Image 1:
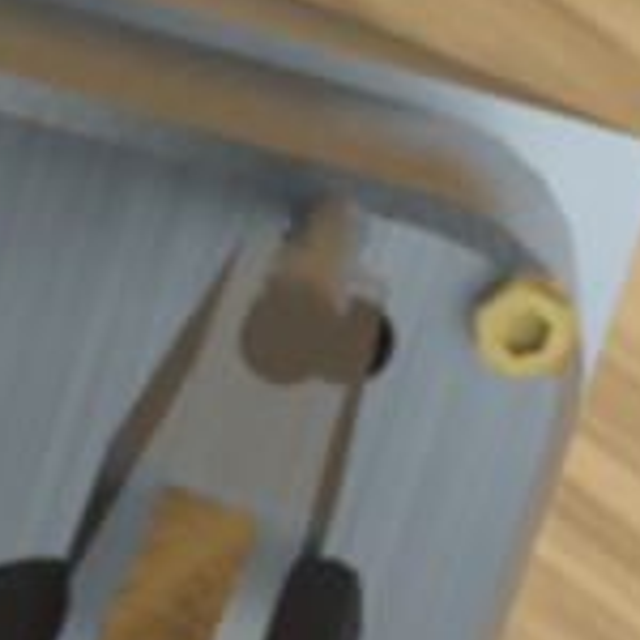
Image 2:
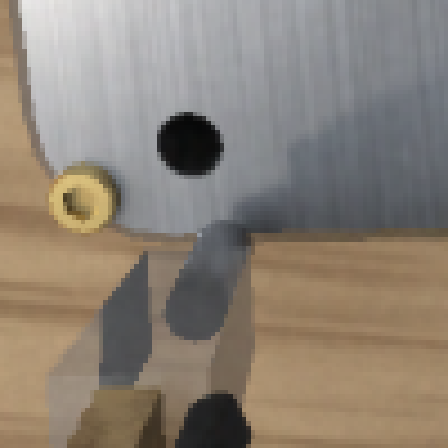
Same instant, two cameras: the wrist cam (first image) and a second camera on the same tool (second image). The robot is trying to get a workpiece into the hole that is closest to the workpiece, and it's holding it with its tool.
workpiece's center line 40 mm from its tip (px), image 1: [190, 564]
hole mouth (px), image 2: [189, 145]
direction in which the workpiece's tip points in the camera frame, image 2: [0.00, -0.19, 0.98]
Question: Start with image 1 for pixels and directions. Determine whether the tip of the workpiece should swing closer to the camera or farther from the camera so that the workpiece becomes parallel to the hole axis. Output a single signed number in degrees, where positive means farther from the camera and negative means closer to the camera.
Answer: 1
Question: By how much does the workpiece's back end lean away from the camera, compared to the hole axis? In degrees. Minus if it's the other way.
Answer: 1
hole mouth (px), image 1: [345, 340]
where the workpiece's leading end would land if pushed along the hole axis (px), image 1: [333, 207]
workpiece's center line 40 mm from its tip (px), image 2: [137, 441]
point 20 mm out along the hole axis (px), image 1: [329, 494]
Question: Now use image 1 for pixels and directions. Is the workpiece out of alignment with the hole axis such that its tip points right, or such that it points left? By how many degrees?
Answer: right, 7°
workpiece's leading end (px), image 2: [224, 246]
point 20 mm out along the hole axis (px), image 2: [120, 233]
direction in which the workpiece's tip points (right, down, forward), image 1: [0.02, -0.27, 0.96]
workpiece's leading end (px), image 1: [330, 231]
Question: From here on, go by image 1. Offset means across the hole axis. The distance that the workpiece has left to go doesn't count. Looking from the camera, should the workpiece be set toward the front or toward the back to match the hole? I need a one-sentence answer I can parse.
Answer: It should be set toward the back.
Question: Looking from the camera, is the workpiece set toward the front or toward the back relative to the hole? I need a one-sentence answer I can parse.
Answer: It is set toward the front.
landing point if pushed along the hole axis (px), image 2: [235, 230]
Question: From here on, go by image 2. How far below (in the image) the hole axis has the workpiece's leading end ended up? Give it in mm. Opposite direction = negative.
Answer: 7.7
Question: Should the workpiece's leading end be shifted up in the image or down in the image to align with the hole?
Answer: up
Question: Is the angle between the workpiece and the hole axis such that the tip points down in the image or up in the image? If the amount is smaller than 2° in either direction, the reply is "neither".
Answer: down
